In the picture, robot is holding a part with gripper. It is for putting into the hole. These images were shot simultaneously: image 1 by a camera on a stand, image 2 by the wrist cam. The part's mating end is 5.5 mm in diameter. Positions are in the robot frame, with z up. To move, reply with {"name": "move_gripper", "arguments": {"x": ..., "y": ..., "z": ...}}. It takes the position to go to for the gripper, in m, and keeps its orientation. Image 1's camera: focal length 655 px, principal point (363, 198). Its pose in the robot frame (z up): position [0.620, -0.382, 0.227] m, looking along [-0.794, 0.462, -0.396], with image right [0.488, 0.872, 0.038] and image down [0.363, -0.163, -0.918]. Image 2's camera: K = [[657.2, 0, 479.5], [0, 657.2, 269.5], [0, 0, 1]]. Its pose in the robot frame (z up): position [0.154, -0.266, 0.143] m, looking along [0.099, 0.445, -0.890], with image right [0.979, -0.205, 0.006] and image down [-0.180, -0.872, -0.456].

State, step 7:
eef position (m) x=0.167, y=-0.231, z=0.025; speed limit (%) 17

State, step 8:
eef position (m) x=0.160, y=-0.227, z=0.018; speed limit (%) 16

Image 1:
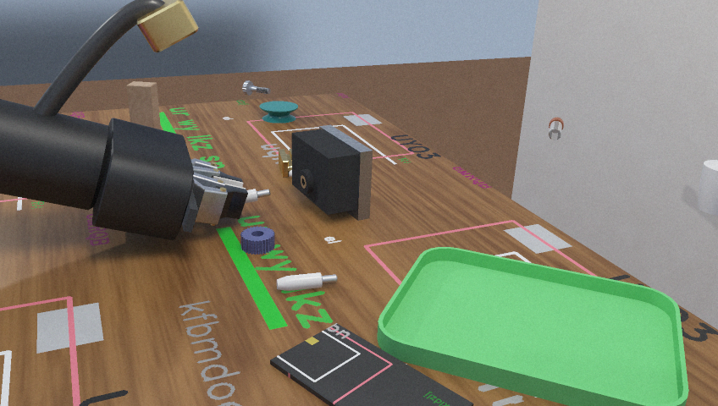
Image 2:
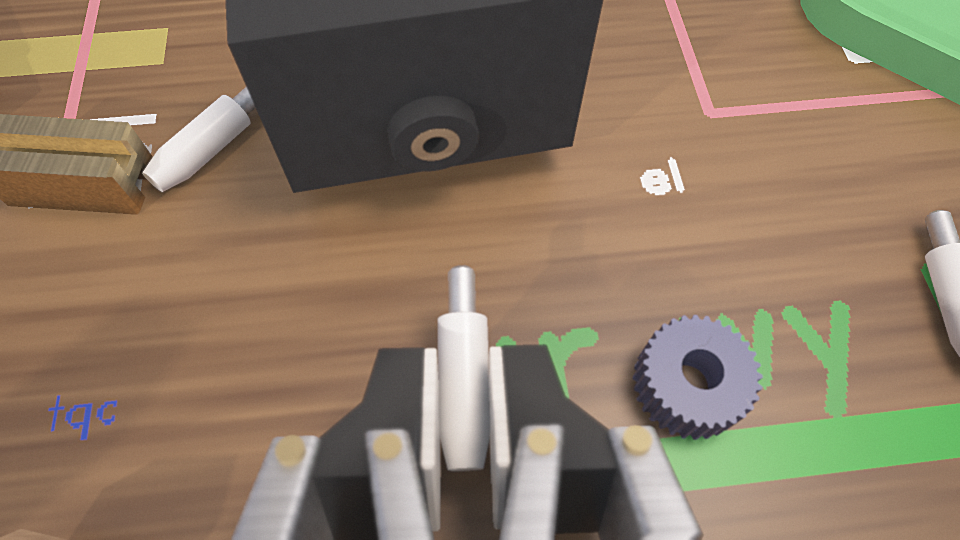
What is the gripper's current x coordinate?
0.160 m

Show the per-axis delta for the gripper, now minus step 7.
x=-0.007, y=0.004, z=-0.007

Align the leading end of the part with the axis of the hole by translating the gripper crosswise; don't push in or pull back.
{"name": "move_gripper", "arguments": {"x": 0.160, "y": -0.227, "z": 0.022}}

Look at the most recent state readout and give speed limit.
16%

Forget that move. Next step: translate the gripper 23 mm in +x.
{"name": "move_gripper", "arguments": {"x": 0.183, "y": -0.227, "z": 0.018}}
